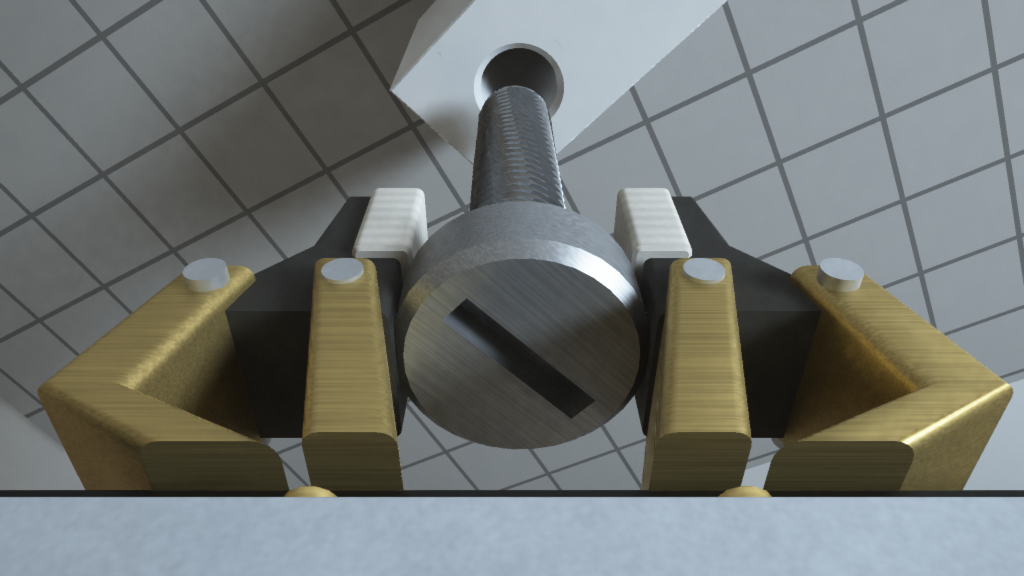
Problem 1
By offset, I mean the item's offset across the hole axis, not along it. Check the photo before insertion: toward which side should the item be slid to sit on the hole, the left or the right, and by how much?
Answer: The right, 1.1 mm
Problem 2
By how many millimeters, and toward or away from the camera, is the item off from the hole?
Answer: 3.7 mm away from the camera.
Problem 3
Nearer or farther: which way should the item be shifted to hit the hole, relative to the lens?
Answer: Nearer
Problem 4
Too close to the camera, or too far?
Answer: Too far.
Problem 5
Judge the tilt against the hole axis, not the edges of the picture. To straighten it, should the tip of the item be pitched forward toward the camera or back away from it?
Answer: The tip should be pitched forward toward the camera.
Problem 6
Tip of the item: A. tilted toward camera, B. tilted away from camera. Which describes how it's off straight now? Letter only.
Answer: B
